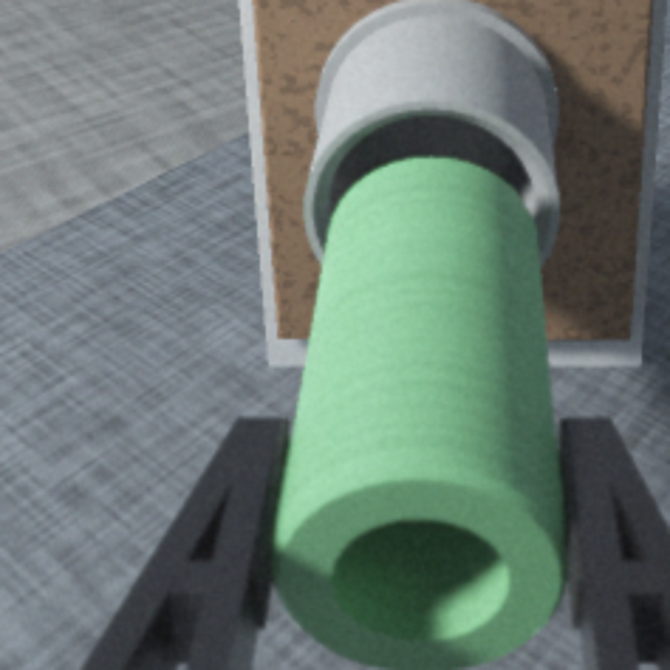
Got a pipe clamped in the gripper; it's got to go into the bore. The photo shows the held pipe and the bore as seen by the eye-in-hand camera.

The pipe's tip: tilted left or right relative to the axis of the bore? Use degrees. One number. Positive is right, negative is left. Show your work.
Tip at [433, 246]
50 mm back along its center line: [420, 573]
If it were straight, that would be at [417, 554]
The difference has a component of 3.4 px right
At about 10.68 px/mm, that's 3.4 / 10.68 = 0.3 mm
Its rear end leans asin(0.3 / 50) = 0° that way
=> 0
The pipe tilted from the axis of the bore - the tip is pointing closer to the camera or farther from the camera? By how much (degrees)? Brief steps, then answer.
If it were straight, the pipe would be seen about 34° from end-on
It's seen about 37° from end-on
Its rear end leans 37 - 34 = 3° farther from the camera, so its tip points closer to the camera
=> Closer, 3 degrees
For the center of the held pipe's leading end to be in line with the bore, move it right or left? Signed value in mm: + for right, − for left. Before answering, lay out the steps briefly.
Tip at [433, 246], bore at [431, 215]
Gap along the axis ≈ 3.9 mm
Pushed straight in, it lands at [433, 230]
Its miss has a component of 2.9 px right
Scale that way ≈ 7.32 px/mm
Offset = 2.9 / 7.32 = 0.4 mm
=> -0.4
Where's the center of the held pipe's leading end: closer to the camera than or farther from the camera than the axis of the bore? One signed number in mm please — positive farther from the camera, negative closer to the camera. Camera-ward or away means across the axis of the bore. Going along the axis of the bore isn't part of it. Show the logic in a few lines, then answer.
Tip at [433, 246], bore at [431, 215]
Gap along the axis ≈ 3.9 mm
Pushed straight in, it lands at [433, 230]
Its miss has a component of 14.9 px farther from the camera
Scale that way ≈ 6.25 px/mm
Offset = 14.9 / 6.25 = 2.4 mm
=> +2.4
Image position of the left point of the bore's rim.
[327, 210]
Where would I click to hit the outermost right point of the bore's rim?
[536, 220]
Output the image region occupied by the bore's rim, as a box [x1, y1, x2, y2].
[327, 123, 535, 301]
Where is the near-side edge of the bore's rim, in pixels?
[436, 122]
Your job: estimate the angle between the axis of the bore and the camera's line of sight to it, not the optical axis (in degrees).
33 degrees
